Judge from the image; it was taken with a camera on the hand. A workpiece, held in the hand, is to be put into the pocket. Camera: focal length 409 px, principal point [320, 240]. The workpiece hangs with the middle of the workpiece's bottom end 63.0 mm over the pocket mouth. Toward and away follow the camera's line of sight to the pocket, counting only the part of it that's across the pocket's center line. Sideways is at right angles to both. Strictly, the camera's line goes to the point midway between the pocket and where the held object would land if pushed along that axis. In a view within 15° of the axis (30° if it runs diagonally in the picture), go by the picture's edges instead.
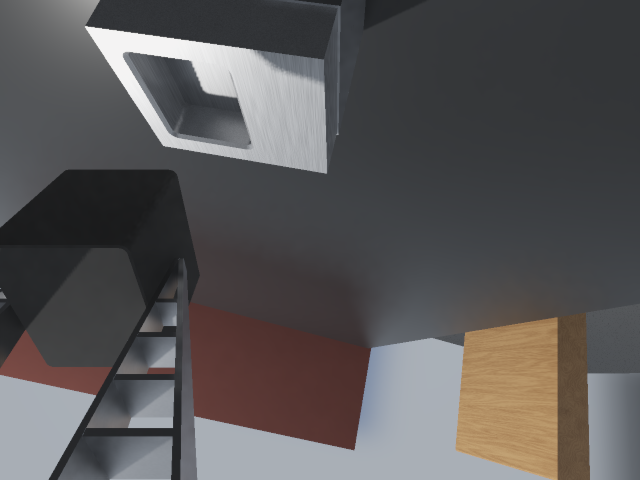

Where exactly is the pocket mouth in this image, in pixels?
[195, 106]
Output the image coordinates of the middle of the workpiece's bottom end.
[137, 228]
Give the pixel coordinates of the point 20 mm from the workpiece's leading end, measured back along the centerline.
[118, 259]
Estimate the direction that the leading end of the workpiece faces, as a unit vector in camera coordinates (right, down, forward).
[0.00, -0.58, 0.81]
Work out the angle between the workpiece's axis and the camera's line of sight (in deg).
41
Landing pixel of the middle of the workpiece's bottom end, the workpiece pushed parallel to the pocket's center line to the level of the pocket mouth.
[188, 106]
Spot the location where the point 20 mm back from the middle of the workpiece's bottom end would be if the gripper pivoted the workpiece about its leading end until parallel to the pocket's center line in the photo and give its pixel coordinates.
[118, 274]
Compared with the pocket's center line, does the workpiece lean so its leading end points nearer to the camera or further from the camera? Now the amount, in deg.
34° further
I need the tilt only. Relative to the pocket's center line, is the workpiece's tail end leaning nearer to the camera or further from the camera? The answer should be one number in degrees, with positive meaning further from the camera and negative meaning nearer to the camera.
-34
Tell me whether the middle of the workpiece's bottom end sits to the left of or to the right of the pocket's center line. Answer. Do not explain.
left
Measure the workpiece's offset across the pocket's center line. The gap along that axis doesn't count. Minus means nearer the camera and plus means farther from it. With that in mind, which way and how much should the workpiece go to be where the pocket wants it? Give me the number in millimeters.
-2 mm
